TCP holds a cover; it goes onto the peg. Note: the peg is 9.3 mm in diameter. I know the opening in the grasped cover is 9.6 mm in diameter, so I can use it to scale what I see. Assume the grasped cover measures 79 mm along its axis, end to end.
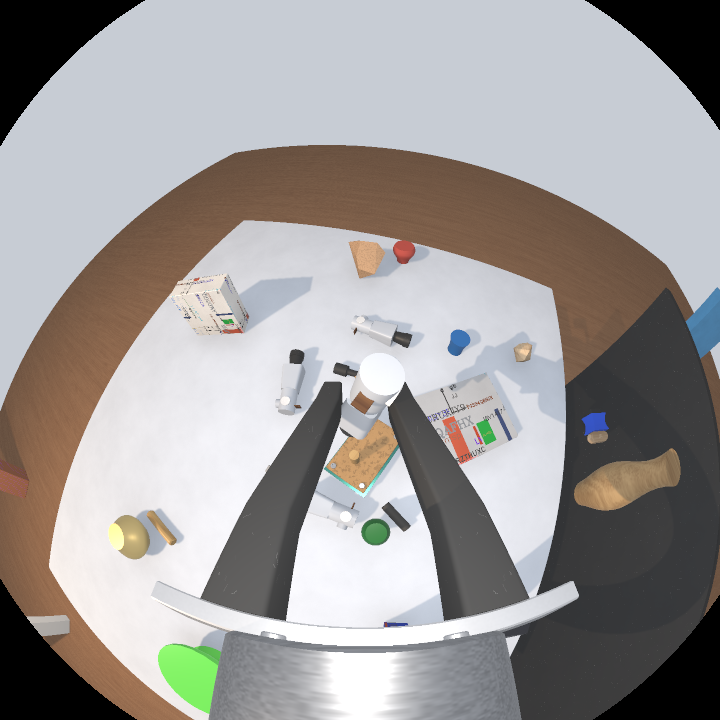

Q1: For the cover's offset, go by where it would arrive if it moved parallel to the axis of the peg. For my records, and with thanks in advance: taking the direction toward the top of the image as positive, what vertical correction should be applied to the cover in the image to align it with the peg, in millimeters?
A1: -9 mm
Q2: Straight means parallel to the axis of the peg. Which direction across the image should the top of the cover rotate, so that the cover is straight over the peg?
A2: Left
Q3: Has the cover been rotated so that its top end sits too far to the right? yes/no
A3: yes
